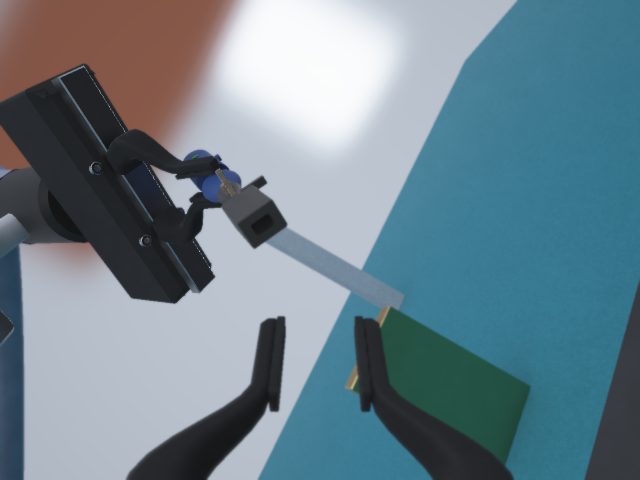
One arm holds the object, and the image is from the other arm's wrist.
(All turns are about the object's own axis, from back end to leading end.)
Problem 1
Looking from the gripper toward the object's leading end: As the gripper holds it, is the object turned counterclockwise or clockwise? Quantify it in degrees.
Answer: clockwise, 5 degrees
